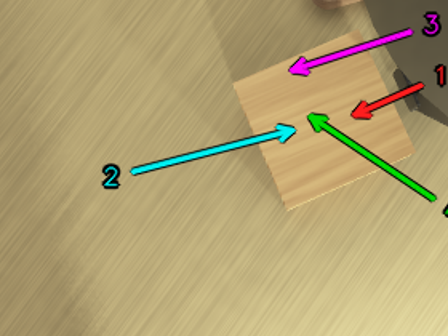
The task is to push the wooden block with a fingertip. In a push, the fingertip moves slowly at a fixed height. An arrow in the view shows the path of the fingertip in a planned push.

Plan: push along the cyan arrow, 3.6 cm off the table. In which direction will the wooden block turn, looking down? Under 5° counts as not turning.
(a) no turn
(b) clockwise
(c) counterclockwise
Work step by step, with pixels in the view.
The push goes from (133, 171) to (292, 130).
In the view, it goes mostly right.
The center of mass is at (320, 125). Projected to the push's height, it's at (322, 121).
The push's line passes through the center of mass.
Pushing right, through the center of mass, slides it with almost no turn.
Answer: a
